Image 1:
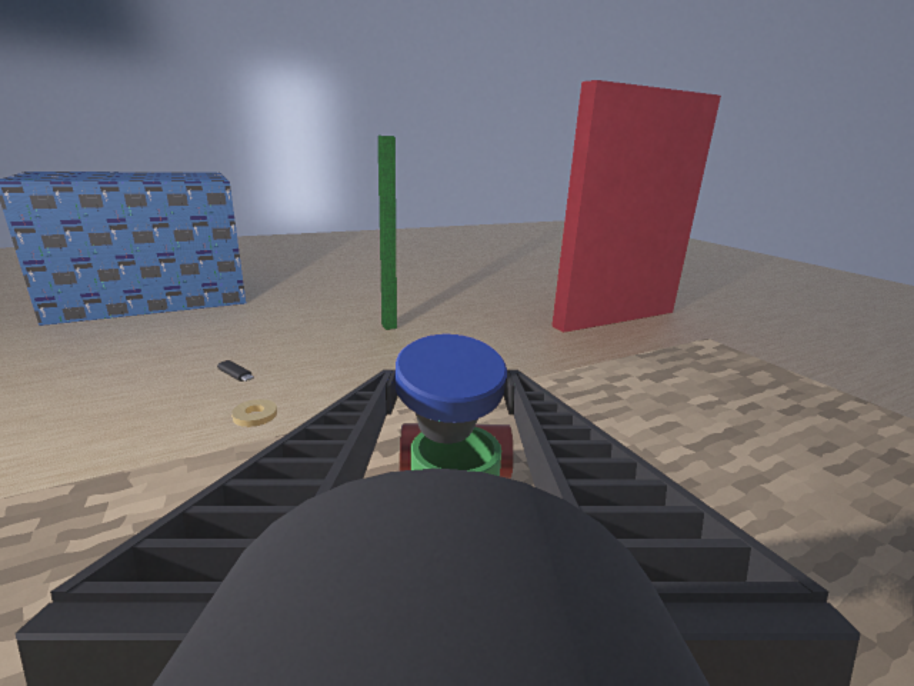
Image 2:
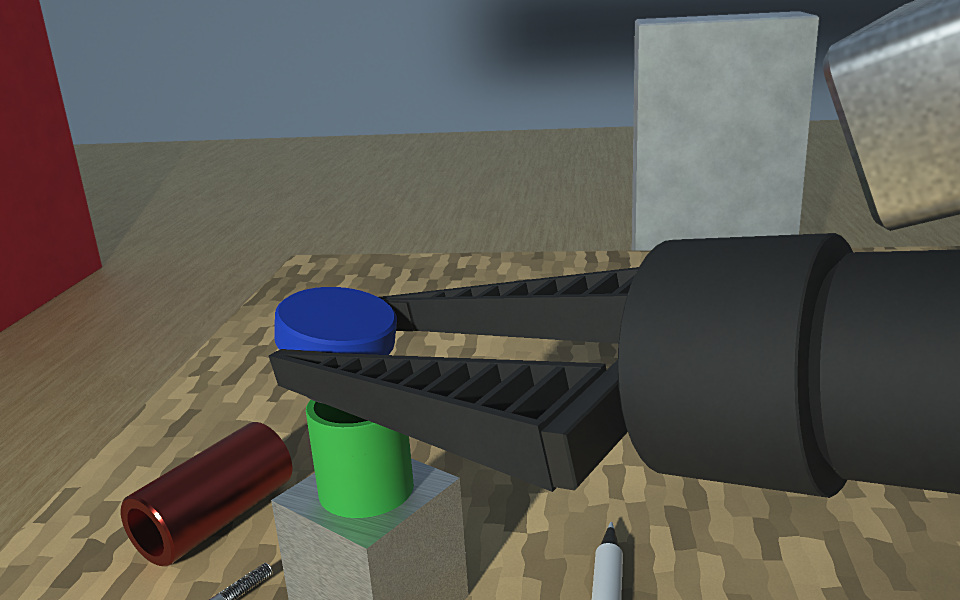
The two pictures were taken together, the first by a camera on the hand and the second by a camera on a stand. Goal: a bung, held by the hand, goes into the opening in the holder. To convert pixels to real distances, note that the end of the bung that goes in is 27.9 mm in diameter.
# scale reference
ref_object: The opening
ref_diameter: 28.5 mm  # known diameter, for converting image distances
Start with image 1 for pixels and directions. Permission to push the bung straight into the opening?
No. Swing the bung's back end 3° left and 11° away from the camera, pivoting on its bottom. Move the bung 4.3 mm right and 5.9 mm towards the camera. Then guide it straight in.
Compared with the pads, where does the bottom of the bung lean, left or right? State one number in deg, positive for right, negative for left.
-5
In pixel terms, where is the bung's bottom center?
(446,423)
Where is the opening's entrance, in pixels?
(456,446)
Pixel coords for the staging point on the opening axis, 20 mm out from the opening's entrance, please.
(458,400)
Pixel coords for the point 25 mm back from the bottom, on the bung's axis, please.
(451,371)
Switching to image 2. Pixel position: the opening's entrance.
(355,402)
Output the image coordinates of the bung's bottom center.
(332,386)
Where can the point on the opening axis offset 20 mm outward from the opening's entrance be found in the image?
(349,349)
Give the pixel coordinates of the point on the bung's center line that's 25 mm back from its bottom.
(336,322)
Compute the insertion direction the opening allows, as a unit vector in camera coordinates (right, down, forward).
[0.05, 0.93, 0.37]
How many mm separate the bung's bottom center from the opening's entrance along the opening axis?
6.4 mm
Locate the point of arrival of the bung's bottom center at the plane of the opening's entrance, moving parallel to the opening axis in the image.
(334,403)
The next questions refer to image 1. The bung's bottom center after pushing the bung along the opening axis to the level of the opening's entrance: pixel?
(445,437)
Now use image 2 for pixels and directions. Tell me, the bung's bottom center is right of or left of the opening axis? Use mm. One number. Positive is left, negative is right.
7.2
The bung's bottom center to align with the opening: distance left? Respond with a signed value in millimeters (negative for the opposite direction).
-7.2
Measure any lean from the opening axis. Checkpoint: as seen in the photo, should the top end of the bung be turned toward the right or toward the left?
left
